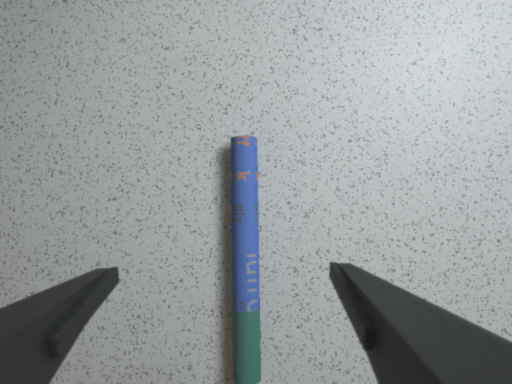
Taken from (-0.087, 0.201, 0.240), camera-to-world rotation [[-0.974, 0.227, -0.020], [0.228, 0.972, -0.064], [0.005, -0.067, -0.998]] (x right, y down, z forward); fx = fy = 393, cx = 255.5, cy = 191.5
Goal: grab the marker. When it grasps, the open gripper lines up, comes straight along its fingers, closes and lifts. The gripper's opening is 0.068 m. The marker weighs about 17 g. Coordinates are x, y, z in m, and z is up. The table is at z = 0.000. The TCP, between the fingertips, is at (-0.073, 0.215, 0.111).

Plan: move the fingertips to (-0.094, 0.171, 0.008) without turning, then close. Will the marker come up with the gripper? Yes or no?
Yes

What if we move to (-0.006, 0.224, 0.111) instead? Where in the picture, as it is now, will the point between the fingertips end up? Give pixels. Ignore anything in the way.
(25, 346)

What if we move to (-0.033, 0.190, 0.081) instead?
(120, 222)

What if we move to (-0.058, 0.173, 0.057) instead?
(180, 174)

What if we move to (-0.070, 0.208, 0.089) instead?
(216, 246)

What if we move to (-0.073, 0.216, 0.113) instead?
(224, 273)

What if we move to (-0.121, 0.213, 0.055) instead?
(332, 227)

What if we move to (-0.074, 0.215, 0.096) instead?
(229, 265)

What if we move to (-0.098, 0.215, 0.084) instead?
(290, 248)
